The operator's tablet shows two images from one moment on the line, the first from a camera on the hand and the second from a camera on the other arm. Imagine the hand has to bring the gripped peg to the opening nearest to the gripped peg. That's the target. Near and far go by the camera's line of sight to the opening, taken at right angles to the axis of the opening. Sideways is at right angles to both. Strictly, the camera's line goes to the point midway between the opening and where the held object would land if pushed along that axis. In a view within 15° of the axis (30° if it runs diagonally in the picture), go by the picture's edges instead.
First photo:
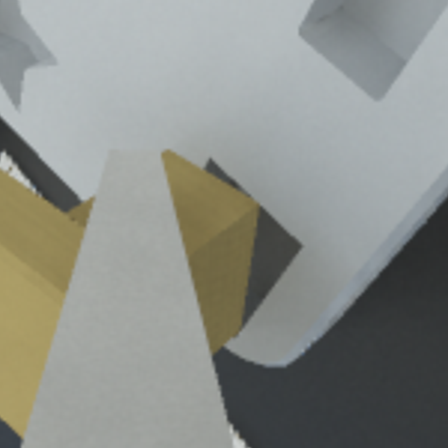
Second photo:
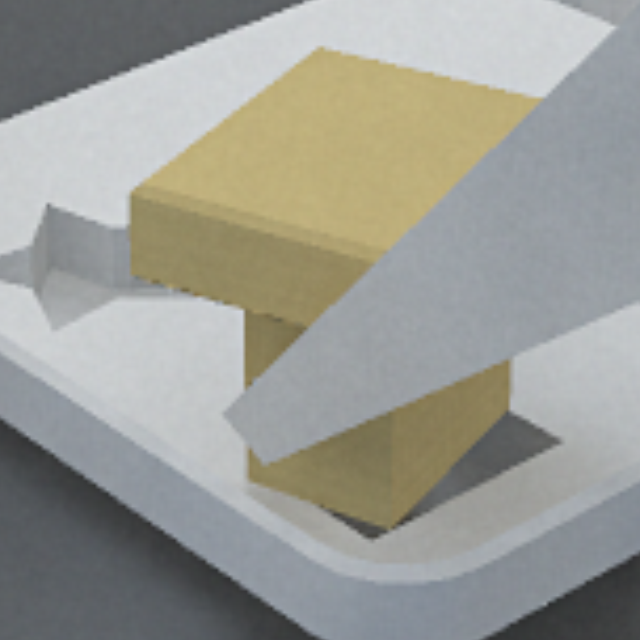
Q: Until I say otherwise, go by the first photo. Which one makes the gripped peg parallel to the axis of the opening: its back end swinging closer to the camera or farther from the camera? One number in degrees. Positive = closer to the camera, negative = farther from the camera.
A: 0
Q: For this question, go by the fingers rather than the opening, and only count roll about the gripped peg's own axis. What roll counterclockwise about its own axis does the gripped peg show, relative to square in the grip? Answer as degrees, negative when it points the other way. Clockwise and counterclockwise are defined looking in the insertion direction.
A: -1
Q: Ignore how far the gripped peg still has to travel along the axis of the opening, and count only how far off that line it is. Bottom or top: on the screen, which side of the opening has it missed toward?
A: top
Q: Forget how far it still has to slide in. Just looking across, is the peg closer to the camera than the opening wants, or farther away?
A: farther away
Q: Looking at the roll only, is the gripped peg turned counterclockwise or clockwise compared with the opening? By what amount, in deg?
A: Counterclockwise, 18°
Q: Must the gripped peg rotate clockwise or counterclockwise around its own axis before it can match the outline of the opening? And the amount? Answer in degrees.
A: Clockwise, 18°
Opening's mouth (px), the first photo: (223, 252)
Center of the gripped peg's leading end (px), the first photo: (205, 242)
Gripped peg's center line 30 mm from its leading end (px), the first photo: (61, 349)
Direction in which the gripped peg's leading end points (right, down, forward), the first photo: [0.71, -0.44, 0.55]
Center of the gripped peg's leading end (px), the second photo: (380, 443)
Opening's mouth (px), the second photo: (408, 453)
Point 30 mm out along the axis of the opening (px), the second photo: (414, 207)
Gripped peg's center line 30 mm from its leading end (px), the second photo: (383, 198)
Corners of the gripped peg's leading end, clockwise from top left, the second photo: (246, 481), (370, 364), (510, 406), (390, 529)
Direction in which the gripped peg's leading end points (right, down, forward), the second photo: [0.08, 0.85, 0.52]
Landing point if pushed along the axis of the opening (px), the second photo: (380, 444)
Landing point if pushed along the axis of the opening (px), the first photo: (205, 241)
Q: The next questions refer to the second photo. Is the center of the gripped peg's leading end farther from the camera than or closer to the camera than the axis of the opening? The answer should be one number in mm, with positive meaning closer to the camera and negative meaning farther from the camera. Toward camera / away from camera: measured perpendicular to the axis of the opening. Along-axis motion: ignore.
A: -1.6
